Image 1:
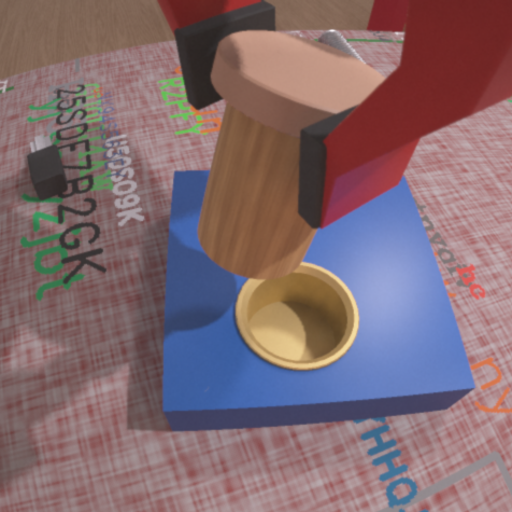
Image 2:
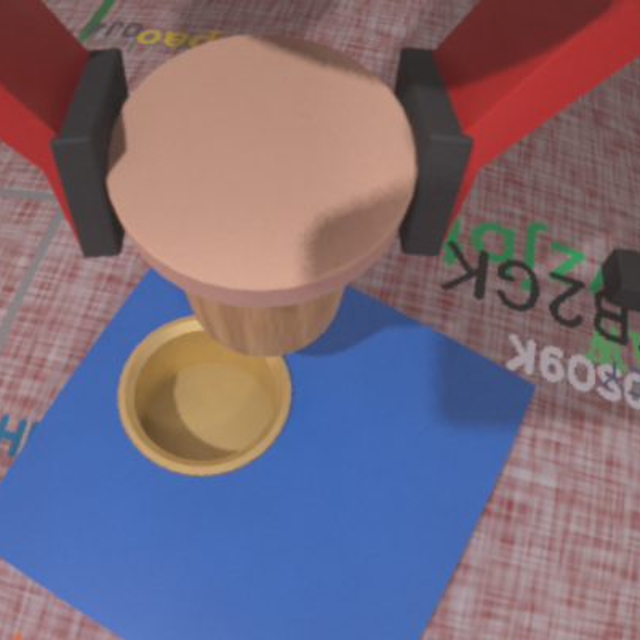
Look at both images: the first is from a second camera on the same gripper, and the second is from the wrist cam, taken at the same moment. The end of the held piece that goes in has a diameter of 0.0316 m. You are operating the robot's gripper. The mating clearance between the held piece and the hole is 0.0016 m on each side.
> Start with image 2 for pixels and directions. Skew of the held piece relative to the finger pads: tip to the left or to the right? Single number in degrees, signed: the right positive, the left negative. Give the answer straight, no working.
1
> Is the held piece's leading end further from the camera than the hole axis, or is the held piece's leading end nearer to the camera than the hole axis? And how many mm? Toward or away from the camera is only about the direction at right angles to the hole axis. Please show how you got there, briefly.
Image 2: tip at [264, 286], hole at [203, 389]
Image 1: tip at [250, 241], hole at [298, 310]
Let g be the gap along the axis, d the offset away from image 2's camera, and s the offset to the right in image 2
s ≈ 15.9 mm
In image 2 it looks 18.4 mm out along the axis: 0.4 g + 0.91 d - 0.11 s = 18.4
In image 1 it looks 15.3 mm out along the axis: 0.53 g - 0.71 d + 0.47 s = 15.3
Solving: g = 28.0 mm, d = 9.9 mm
Final answer: 9.9 mm further
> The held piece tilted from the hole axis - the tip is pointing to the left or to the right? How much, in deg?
2 degrees right
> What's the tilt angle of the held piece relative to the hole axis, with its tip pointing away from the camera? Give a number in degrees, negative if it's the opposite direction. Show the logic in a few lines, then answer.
If it were straight, the held piece would be seen about 32° from end-on
It's seen about 20° from end-on
Its top leans 32 - 20 = 12° nearer to the camera, so its tip points further from the camera
Final answer: 12
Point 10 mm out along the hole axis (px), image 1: [303, 294]
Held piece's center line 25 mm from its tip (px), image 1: [274, 172]
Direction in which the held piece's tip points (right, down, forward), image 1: [-0.30, 0.57, 0.77]
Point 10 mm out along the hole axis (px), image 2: [199, 372]
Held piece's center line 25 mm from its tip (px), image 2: [263, 237]
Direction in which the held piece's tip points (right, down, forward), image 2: [0.00, 0.07, 1.00]
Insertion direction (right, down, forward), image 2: [-0.01, 0.27, 0.96]
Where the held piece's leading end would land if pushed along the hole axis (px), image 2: [264, 347]
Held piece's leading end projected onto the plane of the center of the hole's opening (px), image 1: [246, 294]
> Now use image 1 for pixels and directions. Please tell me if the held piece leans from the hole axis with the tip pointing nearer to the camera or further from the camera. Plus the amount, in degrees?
8 degrees nearer
